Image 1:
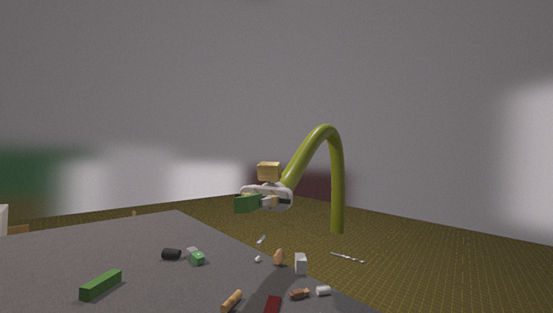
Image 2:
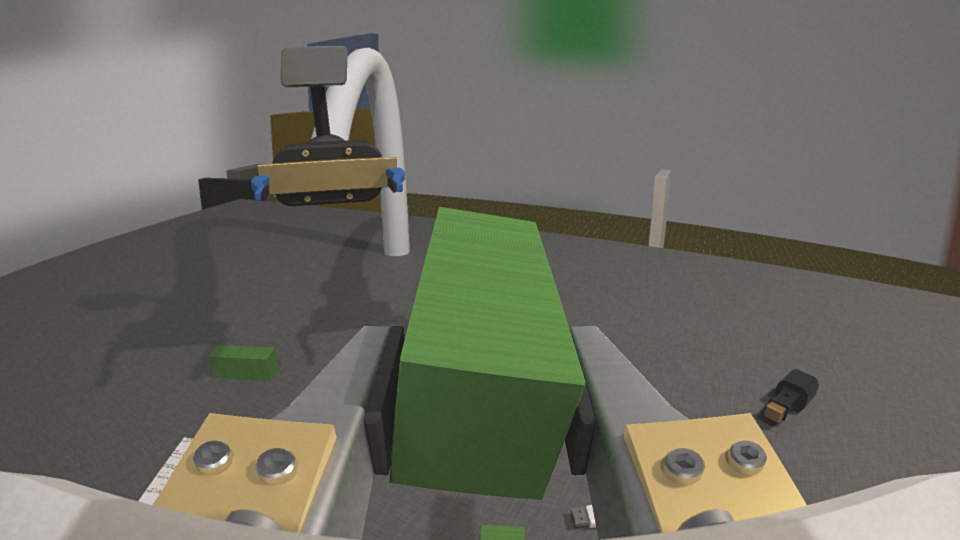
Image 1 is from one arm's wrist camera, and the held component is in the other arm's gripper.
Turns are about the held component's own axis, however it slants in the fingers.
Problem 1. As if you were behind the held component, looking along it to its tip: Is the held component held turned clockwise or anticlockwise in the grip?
Clockwise
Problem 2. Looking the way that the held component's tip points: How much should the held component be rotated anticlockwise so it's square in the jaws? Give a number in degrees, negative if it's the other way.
10
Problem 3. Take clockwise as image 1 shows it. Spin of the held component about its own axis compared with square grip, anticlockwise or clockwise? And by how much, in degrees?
Anticlockwise, 10°
